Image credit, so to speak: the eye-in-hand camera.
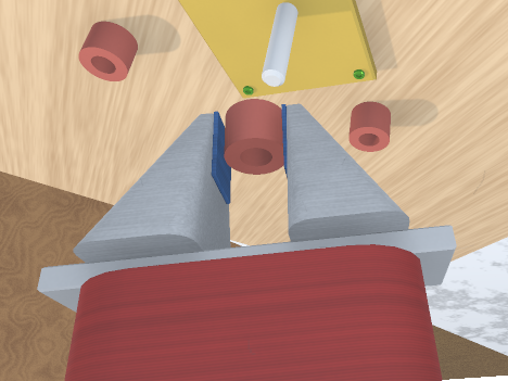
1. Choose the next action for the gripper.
Swing the grasped piece's back end 10 degrees to the left and 3 degrees away from the viewer, pivoting on its leading end. Shift the grasped piece 2.5 mm to the right and 2.9 mm toward the viewer. Then slide it straight on.
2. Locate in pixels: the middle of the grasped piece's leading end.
(255, 118)
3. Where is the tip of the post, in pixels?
(272, 80)
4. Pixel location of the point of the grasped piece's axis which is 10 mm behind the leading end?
(256, 145)
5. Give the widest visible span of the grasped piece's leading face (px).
60 px
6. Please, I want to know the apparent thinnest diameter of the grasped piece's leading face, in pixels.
39 px
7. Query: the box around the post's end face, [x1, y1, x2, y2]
[264, 75, 280, 86]
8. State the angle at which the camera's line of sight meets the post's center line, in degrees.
48 degrees
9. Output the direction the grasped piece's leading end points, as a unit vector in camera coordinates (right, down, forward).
[-0.09, -0.87, 0.48]
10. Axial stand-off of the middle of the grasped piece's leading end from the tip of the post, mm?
13.2 mm
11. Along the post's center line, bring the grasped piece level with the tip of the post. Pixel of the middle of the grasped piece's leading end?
(263, 85)
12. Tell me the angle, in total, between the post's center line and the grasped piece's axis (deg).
11 degrees
